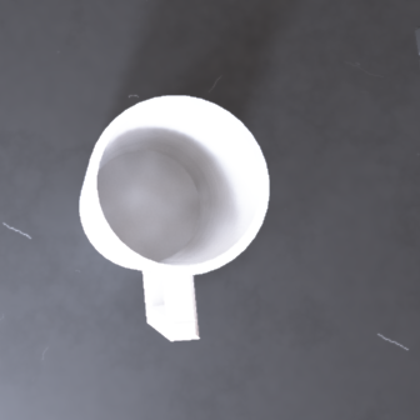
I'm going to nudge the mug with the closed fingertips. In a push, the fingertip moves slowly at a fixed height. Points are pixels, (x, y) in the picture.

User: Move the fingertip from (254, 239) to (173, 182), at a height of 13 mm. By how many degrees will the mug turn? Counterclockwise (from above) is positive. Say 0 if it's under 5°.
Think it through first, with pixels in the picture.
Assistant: In the picture, it goes mostly left.
The center of mass is at (155, 210). Projected to the push's height, it's at (146, 214).
The push's line passes above the center of mass.
Pushing left, above the center of mass, turns it counterclockwise.
Answer: 32
